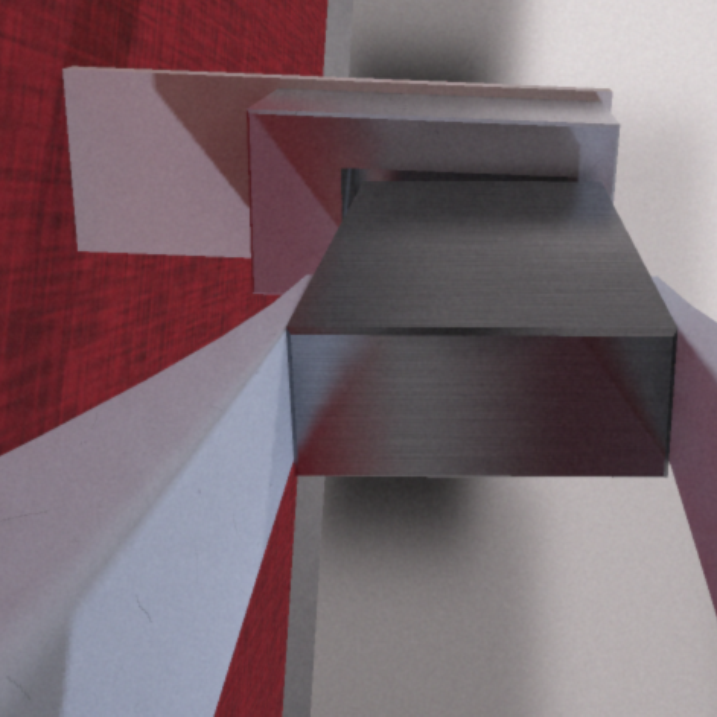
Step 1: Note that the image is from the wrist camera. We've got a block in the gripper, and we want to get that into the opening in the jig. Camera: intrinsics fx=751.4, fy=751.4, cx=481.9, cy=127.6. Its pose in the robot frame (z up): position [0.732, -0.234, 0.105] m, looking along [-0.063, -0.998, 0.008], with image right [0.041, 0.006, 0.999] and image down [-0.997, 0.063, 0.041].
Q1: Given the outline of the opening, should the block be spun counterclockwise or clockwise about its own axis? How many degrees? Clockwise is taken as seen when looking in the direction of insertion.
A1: clockwise, 2 degrees
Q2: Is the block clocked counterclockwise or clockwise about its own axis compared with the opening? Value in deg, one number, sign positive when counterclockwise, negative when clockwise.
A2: 2
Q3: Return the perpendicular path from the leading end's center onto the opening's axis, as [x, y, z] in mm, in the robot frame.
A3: [0.0, 0.0, -5.5]
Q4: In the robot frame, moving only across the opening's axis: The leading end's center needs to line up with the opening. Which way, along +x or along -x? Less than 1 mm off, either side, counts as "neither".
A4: neither
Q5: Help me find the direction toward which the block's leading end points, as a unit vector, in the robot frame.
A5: [0.16, -0.99, 0.00]
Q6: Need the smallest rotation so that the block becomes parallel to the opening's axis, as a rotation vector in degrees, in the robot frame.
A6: [0, 0, 0]
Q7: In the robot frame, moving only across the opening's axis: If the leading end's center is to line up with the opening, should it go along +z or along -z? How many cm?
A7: -z, 0.55 cm
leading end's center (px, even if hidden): (482, 229)
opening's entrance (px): (458, 222)
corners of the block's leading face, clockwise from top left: (367, 183), (597, 184), (593, 274), (370, 273)
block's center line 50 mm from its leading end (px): (481, 341)
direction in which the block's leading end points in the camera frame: [0.00, -0.22, 0.97]
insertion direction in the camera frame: [0.00, -0.22, 0.97]
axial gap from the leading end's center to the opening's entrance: 0.35 cm
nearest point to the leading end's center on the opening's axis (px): (457, 228)
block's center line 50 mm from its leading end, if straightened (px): (481, 341)
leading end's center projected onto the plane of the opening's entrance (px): (482, 223)
